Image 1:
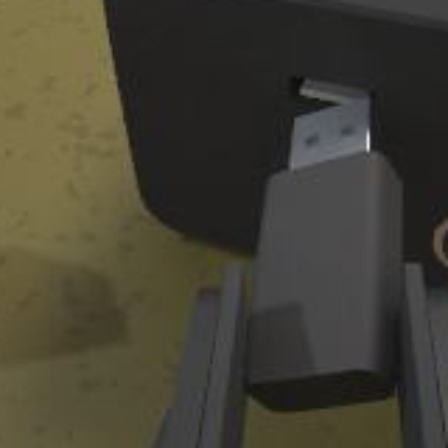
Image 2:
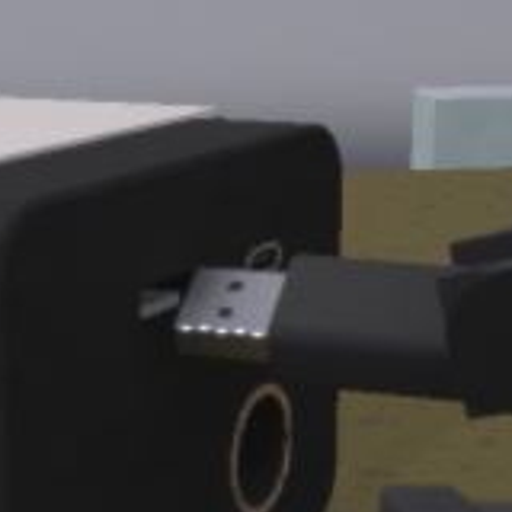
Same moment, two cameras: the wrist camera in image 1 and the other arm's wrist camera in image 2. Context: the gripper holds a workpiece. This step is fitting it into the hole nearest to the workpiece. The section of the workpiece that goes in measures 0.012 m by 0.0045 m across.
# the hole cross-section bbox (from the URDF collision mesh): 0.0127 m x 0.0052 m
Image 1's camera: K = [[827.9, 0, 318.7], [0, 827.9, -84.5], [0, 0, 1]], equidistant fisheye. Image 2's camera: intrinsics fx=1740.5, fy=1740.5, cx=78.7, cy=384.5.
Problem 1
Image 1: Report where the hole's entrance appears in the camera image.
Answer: x=331, y=97
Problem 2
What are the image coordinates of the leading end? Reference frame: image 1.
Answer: x=338, y=116
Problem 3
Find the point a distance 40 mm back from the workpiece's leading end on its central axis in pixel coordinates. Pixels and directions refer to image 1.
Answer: x=320, y=370
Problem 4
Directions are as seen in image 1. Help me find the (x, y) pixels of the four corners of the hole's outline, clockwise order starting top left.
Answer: x=289, y=75, x=375, y=92, x=373, y=118, x=289, y=101
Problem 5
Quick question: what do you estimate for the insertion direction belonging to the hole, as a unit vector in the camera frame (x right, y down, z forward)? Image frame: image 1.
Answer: [0.29, -0.48, 0.83]
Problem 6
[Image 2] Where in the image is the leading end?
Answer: x=187, y=309
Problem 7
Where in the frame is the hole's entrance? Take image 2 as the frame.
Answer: x=166, y=299
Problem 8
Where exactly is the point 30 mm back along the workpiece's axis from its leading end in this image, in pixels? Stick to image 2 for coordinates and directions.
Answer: x=431, y=330
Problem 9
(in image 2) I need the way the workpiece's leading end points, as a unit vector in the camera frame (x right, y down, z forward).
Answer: [-0.95, -0.10, 0.31]
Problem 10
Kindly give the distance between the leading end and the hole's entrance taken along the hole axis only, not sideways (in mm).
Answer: 2 mm
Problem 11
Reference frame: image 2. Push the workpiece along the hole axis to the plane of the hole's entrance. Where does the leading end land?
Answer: x=172, y=308
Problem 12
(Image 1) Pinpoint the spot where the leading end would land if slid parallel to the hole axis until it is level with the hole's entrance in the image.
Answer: x=342, y=106
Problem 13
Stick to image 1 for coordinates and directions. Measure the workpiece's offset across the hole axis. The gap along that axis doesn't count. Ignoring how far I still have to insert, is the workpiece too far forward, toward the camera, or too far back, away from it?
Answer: It's too far back.
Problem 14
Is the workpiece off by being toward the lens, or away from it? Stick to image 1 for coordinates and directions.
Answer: Away from the lens, 1 mm.
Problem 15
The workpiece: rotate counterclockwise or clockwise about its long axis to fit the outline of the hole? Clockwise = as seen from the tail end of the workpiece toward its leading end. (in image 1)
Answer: clockwise
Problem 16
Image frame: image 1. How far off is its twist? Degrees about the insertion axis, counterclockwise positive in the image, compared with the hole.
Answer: +26
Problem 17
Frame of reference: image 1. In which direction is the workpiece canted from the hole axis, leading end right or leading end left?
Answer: left
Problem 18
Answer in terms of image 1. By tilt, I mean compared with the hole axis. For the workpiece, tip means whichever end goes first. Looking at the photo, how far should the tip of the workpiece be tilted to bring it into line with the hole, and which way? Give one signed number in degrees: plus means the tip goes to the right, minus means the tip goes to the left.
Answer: 13°
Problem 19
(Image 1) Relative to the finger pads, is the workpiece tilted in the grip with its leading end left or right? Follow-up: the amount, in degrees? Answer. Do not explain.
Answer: right, 3°
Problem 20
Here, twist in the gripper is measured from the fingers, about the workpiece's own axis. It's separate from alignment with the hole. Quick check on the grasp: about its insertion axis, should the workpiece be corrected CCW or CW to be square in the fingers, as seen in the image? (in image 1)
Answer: CW
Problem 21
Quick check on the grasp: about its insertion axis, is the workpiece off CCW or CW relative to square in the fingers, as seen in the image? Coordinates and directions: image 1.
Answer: CCW
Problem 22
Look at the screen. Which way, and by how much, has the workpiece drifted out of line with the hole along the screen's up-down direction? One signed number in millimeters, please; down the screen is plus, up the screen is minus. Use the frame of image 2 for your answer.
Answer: +1 mm
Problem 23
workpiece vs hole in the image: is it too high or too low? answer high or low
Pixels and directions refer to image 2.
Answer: low
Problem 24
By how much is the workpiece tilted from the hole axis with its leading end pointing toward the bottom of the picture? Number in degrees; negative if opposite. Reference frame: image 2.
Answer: 1
